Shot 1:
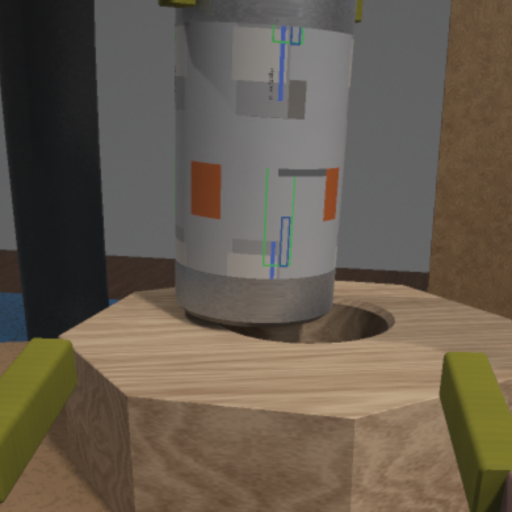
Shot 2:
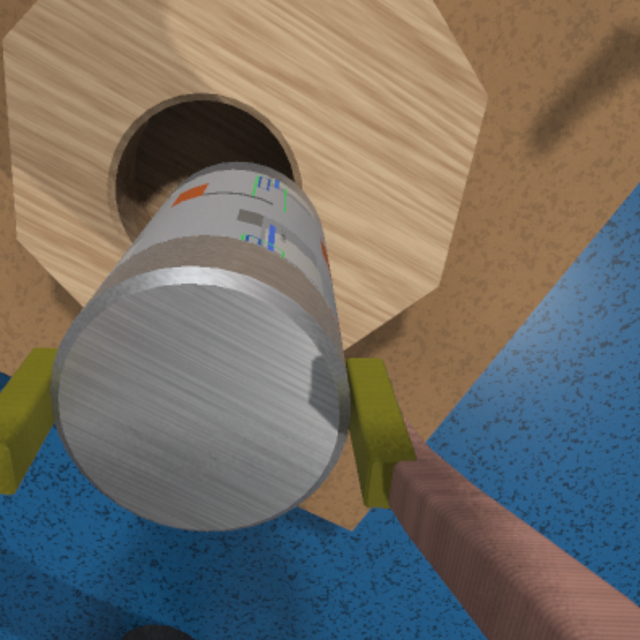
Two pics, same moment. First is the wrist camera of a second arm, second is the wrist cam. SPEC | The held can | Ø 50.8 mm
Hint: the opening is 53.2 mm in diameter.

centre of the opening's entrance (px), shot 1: [305, 316]
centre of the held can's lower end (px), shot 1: [254, 305]
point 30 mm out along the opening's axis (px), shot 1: [307, 221]
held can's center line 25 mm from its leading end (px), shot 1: [257, 228]
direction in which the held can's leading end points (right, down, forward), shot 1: [-0.06, 0.92, 0.38]
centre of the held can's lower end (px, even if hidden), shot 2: [239, 249]
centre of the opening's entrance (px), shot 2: [204, 200]
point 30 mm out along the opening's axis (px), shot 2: [194, 229]
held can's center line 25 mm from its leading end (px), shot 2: [233, 275]
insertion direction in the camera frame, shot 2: [0.03, -0.50, 0.86]
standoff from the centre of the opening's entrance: 0.19 cm
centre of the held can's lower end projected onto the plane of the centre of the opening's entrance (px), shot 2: [239, 247]
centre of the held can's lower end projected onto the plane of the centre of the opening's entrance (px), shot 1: [254, 311]
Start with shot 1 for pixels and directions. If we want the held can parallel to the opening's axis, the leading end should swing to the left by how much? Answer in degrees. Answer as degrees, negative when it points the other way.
-2
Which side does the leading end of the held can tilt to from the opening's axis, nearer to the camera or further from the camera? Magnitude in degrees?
1° further
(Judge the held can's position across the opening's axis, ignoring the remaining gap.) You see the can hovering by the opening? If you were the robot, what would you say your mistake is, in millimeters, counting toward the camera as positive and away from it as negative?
-4.9 mm
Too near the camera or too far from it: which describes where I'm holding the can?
Too far from it.
